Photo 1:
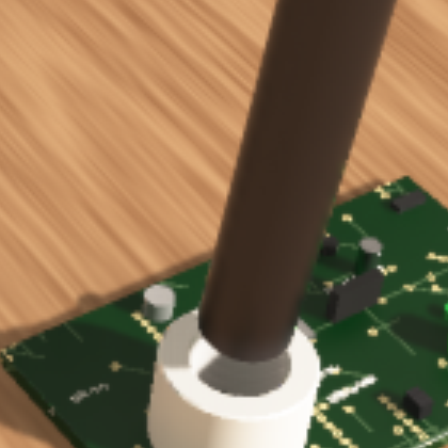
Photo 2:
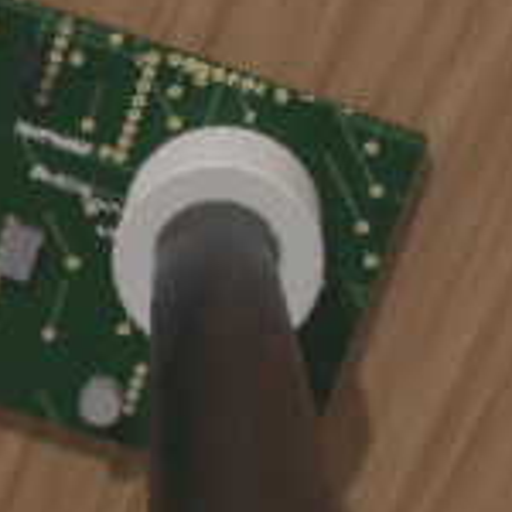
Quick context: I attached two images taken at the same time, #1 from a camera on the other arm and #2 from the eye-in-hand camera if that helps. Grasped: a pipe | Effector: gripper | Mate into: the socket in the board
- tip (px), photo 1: (245, 324)
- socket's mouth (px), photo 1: (239, 359)
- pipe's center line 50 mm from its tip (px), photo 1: (309, 96)
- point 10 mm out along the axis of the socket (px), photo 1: (247, 314)
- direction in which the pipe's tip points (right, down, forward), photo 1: [-0.09, 0.67, 0.74]
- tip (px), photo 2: (215, 286)
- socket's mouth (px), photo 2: (217, 264)
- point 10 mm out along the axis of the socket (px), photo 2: (214, 293)
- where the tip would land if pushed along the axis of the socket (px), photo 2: (218, 264)
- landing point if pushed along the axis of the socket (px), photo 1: (239, 359)
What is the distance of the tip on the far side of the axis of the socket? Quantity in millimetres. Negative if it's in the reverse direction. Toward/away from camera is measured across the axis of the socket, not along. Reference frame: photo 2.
-0.1
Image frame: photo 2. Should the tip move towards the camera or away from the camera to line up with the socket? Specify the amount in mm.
away, 0.1 mm
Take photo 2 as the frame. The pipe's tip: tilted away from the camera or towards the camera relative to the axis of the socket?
away
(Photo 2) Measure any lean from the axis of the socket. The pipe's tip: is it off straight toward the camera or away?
Away, by 6°.
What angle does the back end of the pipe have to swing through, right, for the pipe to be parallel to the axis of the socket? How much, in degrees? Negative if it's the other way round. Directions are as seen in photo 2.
-3
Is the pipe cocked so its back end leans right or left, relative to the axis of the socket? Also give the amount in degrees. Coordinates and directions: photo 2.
right, 3°
